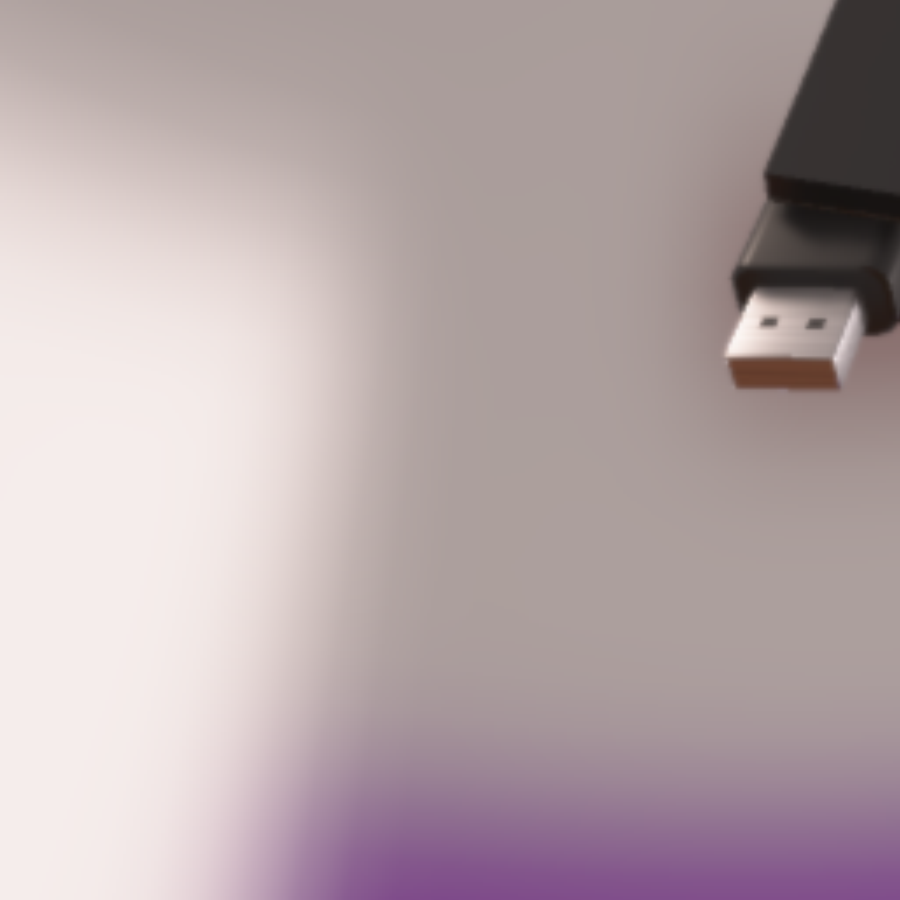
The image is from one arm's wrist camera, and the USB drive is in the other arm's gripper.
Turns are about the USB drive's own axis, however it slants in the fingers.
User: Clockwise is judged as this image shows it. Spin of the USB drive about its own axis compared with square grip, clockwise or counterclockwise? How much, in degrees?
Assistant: counterclockwise, 4°
